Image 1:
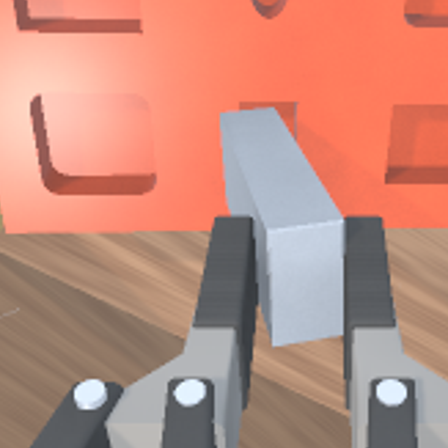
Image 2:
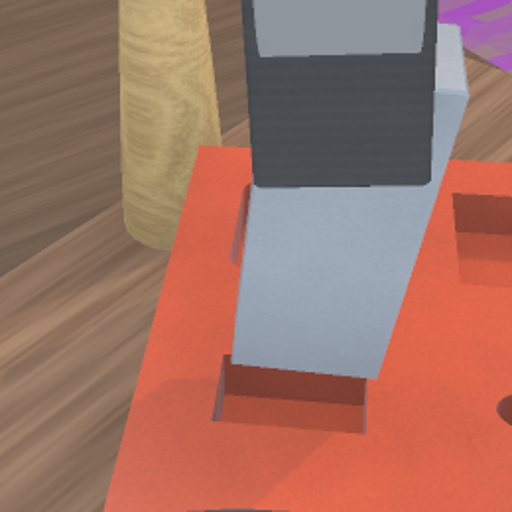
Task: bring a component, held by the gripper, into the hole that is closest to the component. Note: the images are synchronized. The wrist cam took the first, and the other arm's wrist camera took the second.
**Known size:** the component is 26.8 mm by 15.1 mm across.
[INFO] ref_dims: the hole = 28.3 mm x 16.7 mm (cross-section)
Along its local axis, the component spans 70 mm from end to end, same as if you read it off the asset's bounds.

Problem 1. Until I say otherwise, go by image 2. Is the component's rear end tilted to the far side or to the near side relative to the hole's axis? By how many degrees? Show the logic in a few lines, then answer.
If it were straight, the component would be seen about 44° from end-on
It's seen about 35° from end-on
Its rear end leans 44 - 35 = 9° to the near side, so its tip points to the far side
So: 9° to the near side

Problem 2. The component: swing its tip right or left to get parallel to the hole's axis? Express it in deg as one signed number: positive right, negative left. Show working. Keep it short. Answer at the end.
Tip at (304, 338)
30 mm back along its center line: (327, 235)
If it were straight, that would be at (309, 214)
The difference has a component of 18.2 px right
At about 5.96 px/mm, that's 18.2 / 5.96 = 3.1 mm
Its rear end leans asin(3.1 / 30) = 6° that way, so its tip points left
So: 6

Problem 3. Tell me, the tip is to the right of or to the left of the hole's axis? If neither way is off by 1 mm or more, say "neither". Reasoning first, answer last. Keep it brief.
Tip at (304, 338), hole at (291, 392)
Gap along the axis ≈ 9.2 mm
Pushed straight in, it lands at (303, 371)
Its miss has a component of 11.3 px right
Scale that way ≈ 5.23 px/mm
Offset = 11.3 / 5.23 = 2.2 mm
So: Right

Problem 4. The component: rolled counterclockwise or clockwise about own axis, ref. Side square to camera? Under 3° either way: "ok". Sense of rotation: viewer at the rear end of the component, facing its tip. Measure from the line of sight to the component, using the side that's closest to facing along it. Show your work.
Across its tip, its midline runs from (236, 331) to (373, 345)
Square to the camera, that would run from (238, 322) to (372, 354)
So it's rolled about 9° counterclockwise
So: Counterclockwise

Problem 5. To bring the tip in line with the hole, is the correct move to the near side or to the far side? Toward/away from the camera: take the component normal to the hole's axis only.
Near side

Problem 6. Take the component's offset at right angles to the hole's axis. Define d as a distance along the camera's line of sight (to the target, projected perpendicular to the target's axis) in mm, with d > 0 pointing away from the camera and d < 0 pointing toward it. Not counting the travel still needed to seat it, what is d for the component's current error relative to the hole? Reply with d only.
5.3

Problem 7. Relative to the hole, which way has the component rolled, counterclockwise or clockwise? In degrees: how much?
3° counterclockwise
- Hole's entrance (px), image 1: (267, 145)
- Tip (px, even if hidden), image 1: (249, 154)
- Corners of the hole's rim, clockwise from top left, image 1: (238, 101), (297, 101), (294, 187), (239, 187)
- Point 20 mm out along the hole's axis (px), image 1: (270, 179)
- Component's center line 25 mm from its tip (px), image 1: (265, 191)
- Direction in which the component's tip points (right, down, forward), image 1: [-0.25, -0.41, 0.88]
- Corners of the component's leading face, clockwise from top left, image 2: (239, 300), (372, 314), (373, 378), (233, 363)
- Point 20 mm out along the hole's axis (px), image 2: (293, 316)
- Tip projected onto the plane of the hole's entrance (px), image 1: (249, 139)
